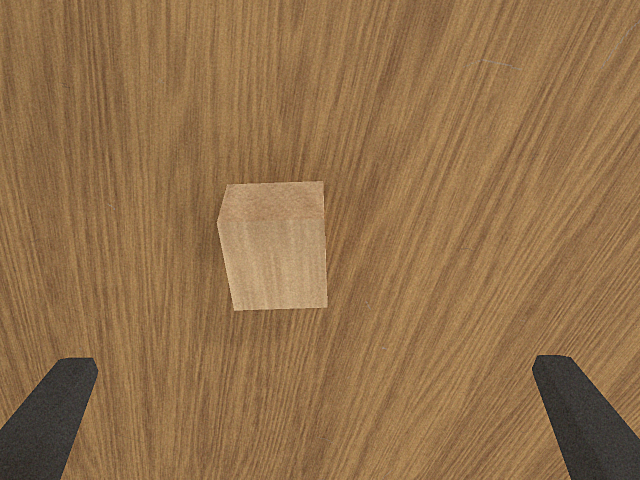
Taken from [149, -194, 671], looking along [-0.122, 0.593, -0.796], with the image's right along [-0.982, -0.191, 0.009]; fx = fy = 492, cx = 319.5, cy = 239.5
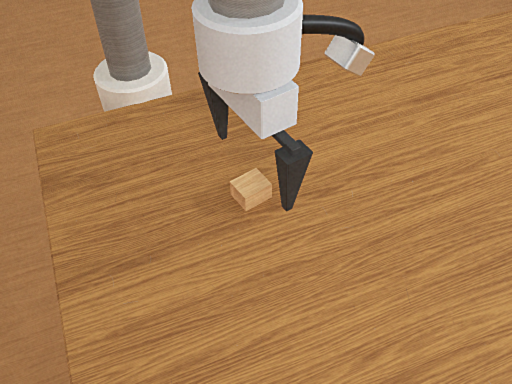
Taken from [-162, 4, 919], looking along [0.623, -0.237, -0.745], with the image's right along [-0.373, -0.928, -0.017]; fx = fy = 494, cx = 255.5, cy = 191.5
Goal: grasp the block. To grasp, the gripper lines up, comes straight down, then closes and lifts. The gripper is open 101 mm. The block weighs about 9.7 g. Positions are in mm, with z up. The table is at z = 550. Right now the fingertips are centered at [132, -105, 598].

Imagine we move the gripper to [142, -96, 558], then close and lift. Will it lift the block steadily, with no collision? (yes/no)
yes
